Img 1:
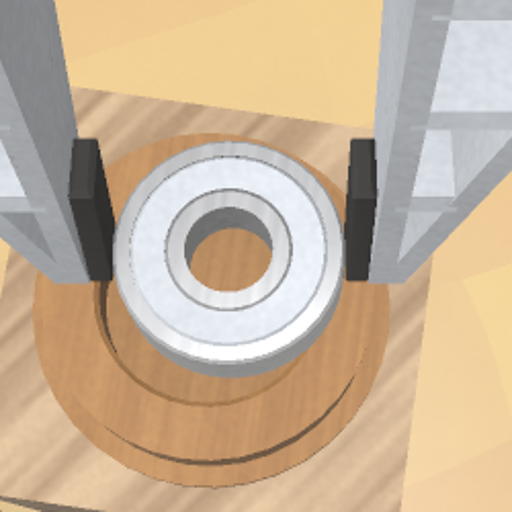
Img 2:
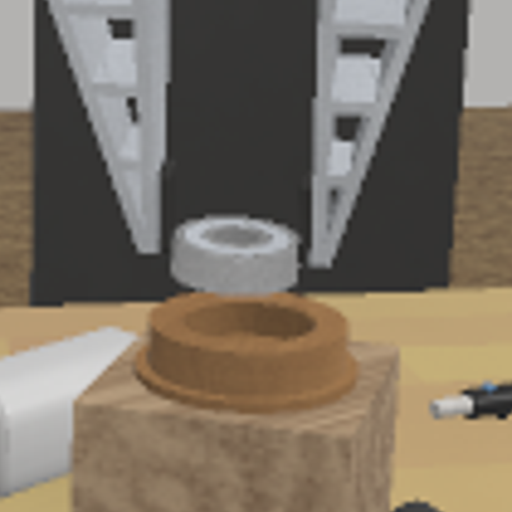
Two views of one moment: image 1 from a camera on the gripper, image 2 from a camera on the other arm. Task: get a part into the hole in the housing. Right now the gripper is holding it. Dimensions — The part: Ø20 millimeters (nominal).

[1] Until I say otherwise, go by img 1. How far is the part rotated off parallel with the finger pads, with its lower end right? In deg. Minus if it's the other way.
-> 1
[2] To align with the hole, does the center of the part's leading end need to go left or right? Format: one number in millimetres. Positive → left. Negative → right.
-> 3
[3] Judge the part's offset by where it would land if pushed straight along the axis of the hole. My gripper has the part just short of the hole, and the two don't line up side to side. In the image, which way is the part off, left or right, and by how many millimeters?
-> Right, 3 mm
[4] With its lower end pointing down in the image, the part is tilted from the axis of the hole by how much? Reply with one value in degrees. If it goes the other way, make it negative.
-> 3
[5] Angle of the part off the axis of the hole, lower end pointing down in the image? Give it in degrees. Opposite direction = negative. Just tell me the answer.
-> 3
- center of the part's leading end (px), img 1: [232, 268]
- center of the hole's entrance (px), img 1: [208, 292]
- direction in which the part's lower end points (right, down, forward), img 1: [0.02, 0.24, 0.97]
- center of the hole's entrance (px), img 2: [249, 319]
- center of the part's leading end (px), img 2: [234, 273]
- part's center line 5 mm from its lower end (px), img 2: [236, 243]
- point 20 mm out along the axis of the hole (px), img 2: [254, 197]
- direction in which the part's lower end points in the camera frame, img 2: [-0.08, 0.96, 0.28]
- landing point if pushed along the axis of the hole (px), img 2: [232, 319]
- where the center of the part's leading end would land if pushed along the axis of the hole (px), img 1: [234, 286]
